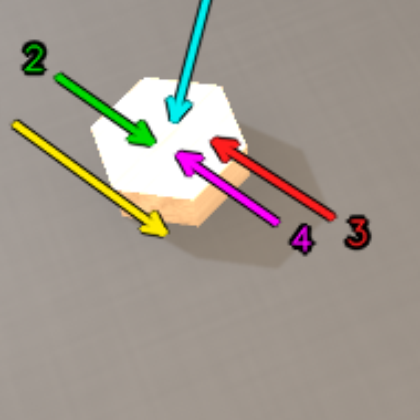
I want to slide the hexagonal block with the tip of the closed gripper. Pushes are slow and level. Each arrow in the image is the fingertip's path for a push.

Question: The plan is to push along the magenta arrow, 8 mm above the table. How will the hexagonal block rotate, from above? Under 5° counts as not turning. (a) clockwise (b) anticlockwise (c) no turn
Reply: c
